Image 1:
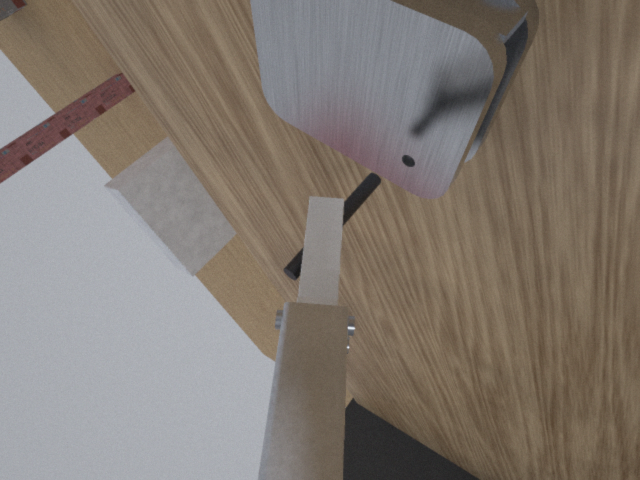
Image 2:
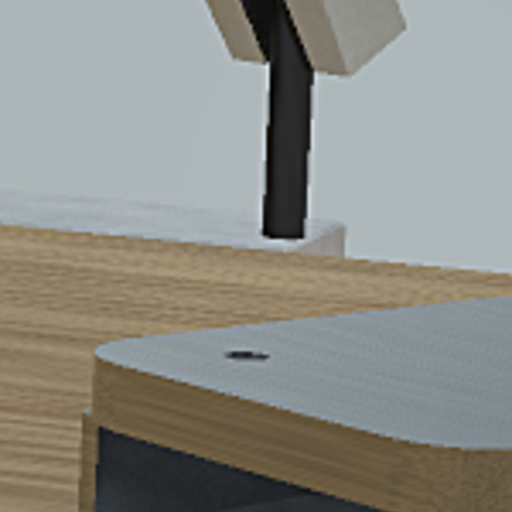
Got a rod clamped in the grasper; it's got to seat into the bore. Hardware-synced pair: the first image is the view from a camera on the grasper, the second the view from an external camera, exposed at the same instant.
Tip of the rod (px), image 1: (374, 178)
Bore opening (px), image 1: (408, 161)
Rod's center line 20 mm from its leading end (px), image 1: (341, 216)
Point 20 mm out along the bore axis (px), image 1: (377, 196)
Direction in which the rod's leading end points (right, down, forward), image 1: [0.61, -0.68, 0.40]
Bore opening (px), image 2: (246, 356)
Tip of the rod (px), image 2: (283, 236)
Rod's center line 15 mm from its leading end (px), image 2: (289, 112)
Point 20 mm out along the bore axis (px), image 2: (255, 190)
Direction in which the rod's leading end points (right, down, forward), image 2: [-0.05, 0.99, 0.12]
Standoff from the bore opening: 14.1 mm
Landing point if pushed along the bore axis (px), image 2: (277, 352)
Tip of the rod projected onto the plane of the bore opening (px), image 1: (396, 154)
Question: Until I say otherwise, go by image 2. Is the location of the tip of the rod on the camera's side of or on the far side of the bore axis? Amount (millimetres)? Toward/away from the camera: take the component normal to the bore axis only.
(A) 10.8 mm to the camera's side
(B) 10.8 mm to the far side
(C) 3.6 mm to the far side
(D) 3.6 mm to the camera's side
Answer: C
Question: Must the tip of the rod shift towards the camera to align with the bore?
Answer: Yes
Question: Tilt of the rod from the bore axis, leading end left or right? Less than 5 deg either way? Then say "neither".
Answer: neither
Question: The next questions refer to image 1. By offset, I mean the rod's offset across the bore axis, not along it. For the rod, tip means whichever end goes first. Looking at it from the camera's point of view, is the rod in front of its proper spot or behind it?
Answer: behind
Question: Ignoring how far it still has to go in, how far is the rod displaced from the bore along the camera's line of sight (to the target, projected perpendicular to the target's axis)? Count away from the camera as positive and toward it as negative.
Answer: +1.7 mm
